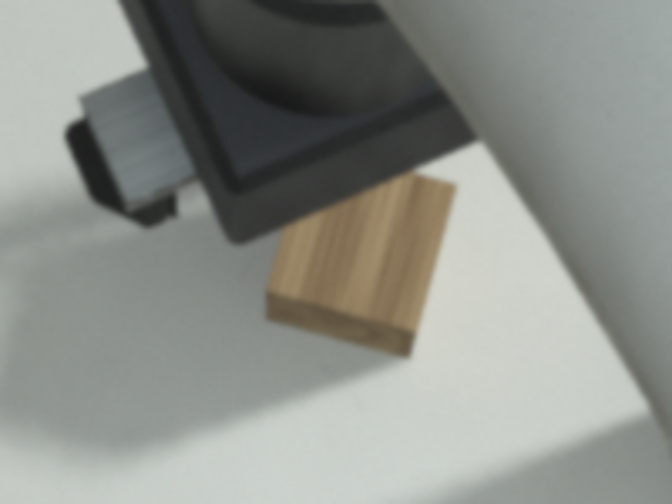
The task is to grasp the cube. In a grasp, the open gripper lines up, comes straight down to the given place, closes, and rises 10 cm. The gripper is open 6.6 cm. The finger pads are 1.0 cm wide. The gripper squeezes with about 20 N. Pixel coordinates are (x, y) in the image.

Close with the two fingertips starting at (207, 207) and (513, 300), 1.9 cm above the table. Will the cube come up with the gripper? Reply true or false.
true
